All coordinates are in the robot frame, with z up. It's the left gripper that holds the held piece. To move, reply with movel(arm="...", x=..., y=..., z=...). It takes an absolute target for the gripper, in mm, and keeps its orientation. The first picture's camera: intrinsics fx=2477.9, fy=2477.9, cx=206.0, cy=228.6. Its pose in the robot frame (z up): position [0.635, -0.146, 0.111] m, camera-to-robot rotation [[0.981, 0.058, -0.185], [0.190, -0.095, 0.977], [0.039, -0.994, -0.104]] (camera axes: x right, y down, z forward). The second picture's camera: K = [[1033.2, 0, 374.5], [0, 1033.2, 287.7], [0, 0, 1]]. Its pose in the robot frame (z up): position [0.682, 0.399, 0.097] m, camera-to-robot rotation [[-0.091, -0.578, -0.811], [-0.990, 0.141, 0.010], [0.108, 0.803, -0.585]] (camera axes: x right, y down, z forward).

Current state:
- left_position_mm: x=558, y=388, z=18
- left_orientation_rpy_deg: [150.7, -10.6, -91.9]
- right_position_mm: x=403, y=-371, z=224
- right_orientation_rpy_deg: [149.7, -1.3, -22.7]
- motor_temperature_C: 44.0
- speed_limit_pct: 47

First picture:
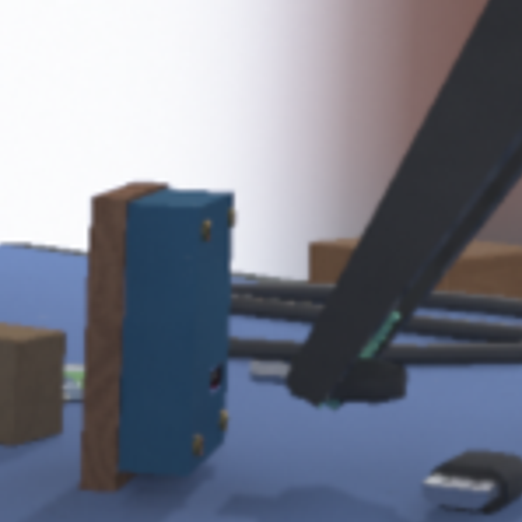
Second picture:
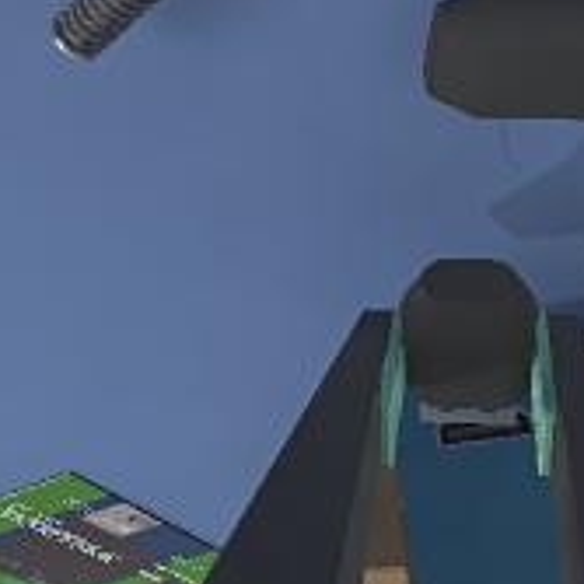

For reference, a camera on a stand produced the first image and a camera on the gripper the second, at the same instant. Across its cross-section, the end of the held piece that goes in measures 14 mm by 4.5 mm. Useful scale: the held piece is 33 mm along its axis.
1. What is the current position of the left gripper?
x=558, y=388, z=18
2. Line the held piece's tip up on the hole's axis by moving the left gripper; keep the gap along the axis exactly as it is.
movel(arm="left", x=558, y=385, z=17)
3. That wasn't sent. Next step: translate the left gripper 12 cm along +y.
movel(arm="left", x=558, y=508, z=18)
